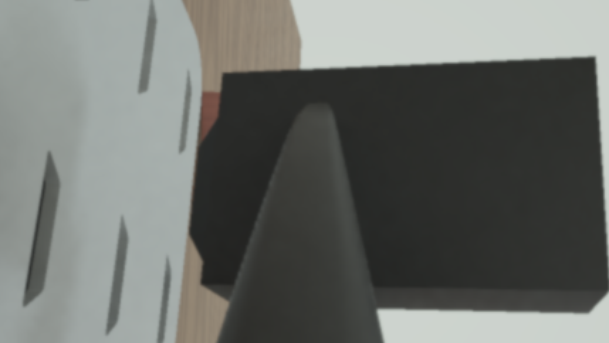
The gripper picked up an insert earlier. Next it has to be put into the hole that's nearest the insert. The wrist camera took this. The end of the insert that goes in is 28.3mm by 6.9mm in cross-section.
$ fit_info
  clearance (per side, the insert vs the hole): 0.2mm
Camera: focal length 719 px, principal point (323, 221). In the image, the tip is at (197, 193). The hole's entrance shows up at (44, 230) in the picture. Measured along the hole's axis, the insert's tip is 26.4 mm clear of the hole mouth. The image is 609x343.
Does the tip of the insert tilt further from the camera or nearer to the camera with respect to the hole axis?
further
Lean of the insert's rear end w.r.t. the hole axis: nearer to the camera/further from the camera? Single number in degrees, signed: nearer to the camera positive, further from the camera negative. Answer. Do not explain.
7.5
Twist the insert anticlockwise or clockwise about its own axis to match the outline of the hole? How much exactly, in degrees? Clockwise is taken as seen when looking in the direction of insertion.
anticlockwise, 1.1°
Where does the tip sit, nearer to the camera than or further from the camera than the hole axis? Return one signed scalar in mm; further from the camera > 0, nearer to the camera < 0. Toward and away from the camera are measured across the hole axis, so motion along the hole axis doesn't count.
5
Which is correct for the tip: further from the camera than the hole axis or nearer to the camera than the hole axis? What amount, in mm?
further, 5 mm
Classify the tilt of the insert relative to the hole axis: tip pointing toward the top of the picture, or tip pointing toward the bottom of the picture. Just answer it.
down
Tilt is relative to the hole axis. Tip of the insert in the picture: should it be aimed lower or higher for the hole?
higher
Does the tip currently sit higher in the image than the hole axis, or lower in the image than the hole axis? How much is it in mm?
higher, 8 mm
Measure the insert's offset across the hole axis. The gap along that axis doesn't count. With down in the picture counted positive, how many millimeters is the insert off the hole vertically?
-8 mm
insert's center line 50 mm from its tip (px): (472, 190)
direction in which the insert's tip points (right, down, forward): [-0.98, 0.00, 0.19]
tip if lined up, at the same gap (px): (188, 236)
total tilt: 7.8°
